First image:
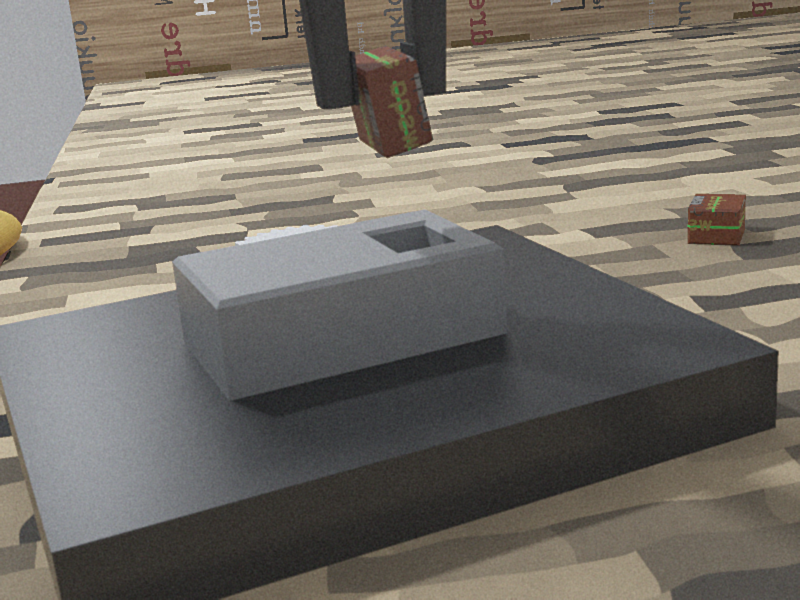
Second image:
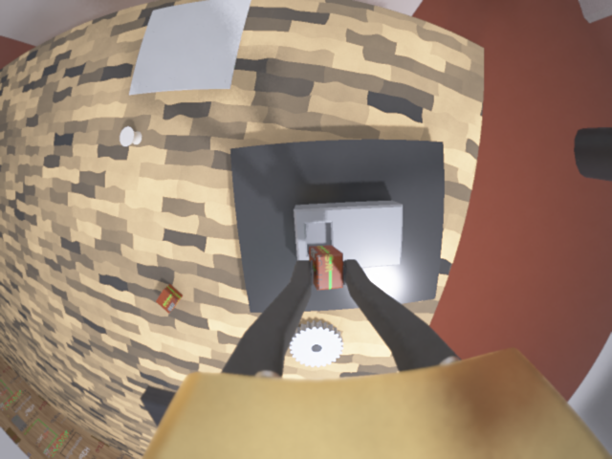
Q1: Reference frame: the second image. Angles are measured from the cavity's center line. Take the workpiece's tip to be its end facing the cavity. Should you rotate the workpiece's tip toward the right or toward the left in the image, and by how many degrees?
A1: Toward the right, 11.3°
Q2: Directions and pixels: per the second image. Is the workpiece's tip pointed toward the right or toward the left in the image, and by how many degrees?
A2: Toward the left, 11.3°
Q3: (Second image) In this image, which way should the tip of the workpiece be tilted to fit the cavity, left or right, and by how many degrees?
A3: Right, 11.3 degrees
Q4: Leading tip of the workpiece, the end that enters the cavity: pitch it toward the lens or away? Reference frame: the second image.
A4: Toward the lens
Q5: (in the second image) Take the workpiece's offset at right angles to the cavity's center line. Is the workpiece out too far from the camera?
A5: Yes
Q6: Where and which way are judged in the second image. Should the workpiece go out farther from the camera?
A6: No
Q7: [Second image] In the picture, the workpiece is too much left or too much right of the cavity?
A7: Too much left
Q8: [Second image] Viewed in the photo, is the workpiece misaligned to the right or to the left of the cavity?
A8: Left
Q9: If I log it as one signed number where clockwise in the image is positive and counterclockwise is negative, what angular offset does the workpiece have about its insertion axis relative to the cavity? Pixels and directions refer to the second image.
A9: 2.6°
